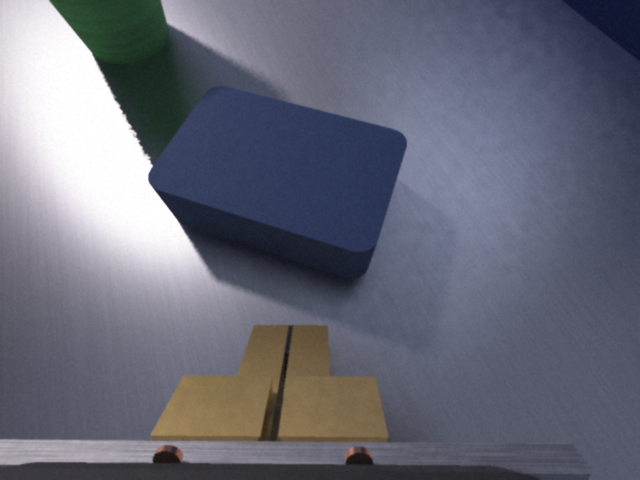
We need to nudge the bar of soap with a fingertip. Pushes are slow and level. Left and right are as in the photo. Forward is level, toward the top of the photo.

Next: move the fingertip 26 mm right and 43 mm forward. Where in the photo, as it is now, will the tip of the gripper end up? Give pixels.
[361, 228]

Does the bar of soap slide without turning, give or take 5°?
No
